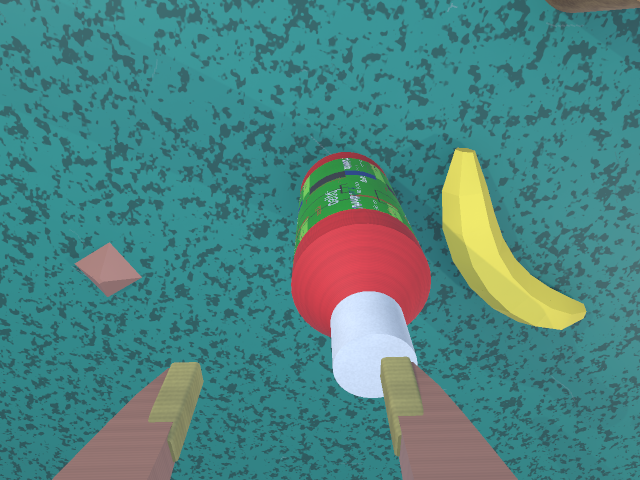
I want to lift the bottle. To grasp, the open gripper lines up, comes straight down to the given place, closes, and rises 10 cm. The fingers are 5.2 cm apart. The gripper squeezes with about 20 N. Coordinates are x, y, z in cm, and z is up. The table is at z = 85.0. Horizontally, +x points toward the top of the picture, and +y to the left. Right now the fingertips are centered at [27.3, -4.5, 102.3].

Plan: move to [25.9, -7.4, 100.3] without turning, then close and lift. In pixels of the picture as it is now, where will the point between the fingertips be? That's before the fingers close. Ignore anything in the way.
[379, 356]

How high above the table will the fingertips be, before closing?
15.3 cm

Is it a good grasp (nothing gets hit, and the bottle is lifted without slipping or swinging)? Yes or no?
Yes
